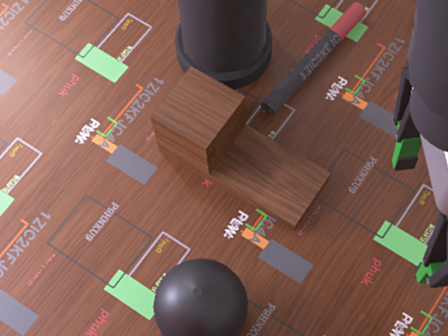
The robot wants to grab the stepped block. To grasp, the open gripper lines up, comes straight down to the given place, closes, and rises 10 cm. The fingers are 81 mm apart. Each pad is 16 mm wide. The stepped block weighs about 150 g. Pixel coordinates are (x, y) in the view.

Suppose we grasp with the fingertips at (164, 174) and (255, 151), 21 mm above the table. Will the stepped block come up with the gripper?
No
